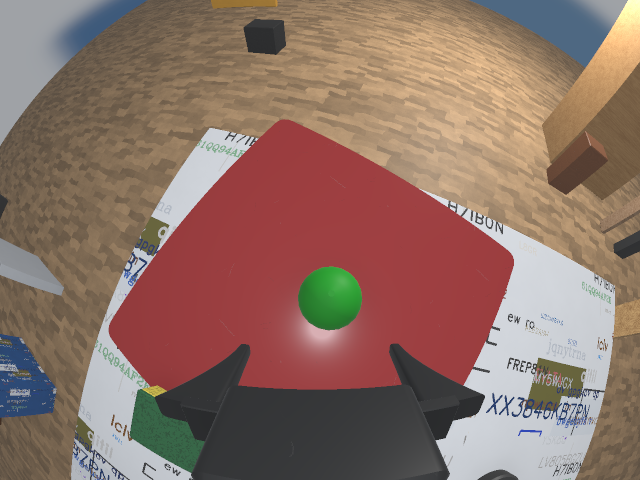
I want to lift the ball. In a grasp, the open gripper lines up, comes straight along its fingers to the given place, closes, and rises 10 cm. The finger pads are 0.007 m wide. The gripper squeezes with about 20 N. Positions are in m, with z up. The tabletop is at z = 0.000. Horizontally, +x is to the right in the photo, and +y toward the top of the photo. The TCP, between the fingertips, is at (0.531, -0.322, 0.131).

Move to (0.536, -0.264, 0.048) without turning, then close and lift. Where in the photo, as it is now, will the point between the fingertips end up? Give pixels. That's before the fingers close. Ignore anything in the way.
(324, 280)

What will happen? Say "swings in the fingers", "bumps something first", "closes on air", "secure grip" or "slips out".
slips out

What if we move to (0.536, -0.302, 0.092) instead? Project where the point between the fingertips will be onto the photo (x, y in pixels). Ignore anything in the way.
(326, 321)

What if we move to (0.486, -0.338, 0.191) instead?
(192, 395)
